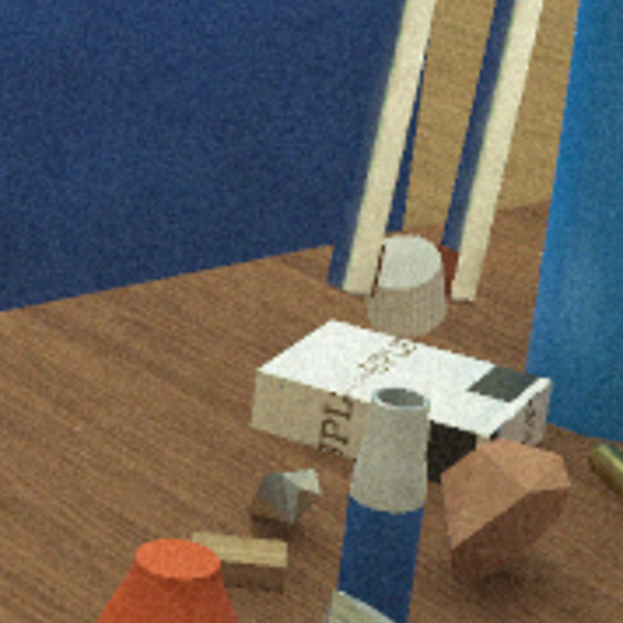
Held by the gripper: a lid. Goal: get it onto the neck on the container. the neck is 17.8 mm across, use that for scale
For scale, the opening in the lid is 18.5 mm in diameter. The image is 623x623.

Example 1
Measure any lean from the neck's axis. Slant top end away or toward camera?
away
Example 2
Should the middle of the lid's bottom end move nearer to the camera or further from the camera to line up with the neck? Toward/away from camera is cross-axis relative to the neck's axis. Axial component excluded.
further
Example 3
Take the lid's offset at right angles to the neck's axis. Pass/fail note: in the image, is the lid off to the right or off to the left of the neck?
Off to the left
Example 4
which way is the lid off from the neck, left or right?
left
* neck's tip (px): [401, 397]
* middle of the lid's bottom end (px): [407, 310]
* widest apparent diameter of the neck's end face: 61 px
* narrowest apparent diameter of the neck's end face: 23 px
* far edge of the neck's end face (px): [402, 386]
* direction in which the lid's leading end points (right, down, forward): [0.17, 0.72, 0.67]
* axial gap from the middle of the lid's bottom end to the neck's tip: 34.1 mm
